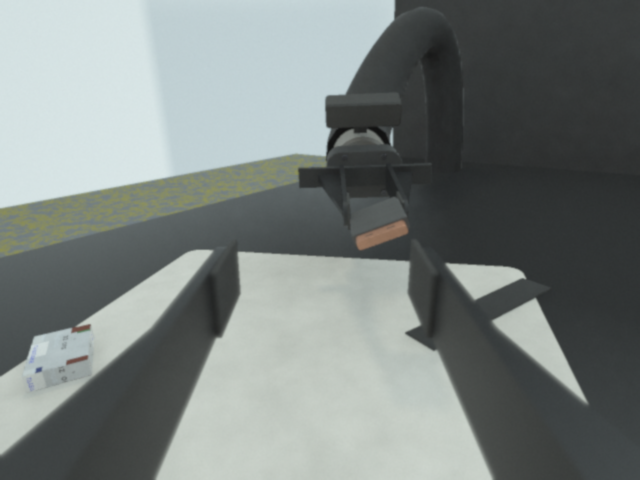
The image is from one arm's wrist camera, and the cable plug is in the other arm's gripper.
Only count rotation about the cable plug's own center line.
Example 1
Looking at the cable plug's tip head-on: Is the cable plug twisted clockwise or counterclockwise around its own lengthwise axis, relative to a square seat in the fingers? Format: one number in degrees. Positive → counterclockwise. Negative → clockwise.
+20
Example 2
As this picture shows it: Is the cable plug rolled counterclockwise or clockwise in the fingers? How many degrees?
Counterclockwise, 20°
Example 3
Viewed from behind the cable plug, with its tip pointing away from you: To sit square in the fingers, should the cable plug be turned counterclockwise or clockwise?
Counterclockwise
